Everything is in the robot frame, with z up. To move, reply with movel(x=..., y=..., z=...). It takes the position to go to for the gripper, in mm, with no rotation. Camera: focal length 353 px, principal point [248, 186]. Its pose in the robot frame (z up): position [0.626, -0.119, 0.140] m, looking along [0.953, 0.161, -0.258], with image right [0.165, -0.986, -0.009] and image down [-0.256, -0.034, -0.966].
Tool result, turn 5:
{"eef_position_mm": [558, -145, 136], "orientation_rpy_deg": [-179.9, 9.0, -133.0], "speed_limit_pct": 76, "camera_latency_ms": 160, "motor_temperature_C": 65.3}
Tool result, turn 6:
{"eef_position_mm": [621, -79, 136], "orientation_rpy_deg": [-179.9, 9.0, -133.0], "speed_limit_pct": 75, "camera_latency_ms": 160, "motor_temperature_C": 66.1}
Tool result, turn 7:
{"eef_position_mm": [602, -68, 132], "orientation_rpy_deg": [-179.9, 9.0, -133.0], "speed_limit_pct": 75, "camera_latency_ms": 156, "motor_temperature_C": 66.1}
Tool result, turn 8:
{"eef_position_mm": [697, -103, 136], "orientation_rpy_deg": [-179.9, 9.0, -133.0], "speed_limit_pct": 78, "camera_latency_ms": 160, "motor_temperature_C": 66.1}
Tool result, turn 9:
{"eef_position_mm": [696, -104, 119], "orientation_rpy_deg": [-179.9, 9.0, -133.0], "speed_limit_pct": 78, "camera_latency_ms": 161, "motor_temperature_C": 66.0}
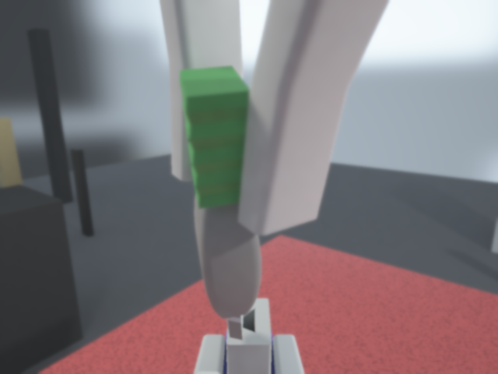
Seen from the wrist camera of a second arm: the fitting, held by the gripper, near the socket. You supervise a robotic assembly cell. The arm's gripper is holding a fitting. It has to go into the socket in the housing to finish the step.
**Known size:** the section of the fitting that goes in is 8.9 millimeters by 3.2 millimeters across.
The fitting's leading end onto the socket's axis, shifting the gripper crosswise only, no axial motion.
movel(x=703, y=-107, z=120)
